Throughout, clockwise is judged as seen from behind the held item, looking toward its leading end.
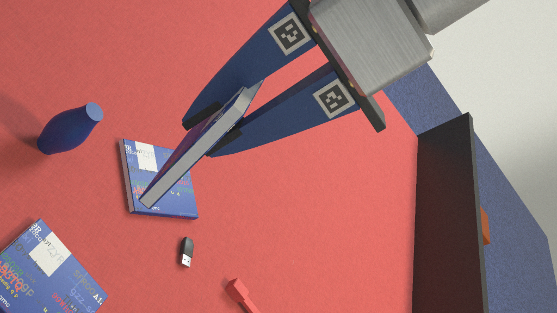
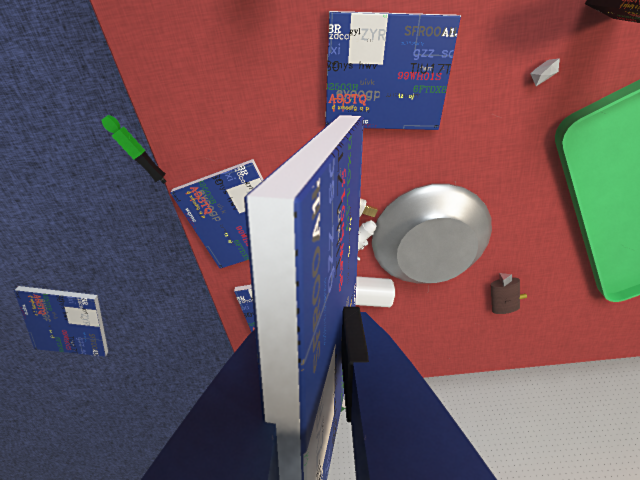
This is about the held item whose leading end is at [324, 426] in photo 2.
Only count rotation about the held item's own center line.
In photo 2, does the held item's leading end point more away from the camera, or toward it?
away
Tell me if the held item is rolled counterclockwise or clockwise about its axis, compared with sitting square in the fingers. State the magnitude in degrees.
12° clockwise
